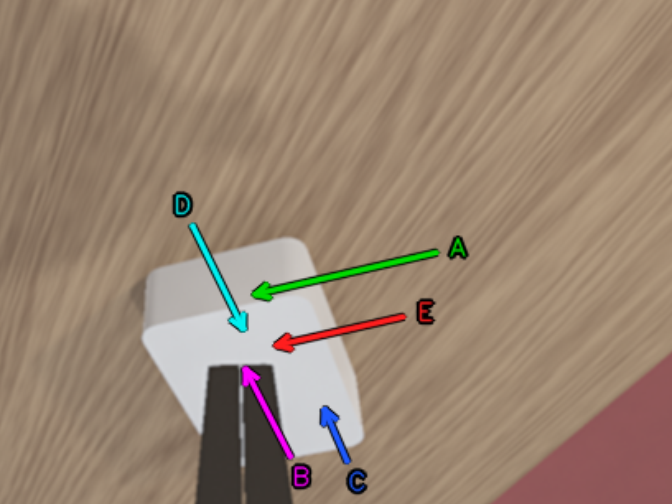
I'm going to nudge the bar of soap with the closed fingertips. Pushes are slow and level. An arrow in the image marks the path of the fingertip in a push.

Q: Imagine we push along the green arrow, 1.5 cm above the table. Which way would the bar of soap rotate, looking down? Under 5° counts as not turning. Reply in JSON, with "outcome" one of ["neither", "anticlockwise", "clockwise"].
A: {"outcome": "anticlockwise"}
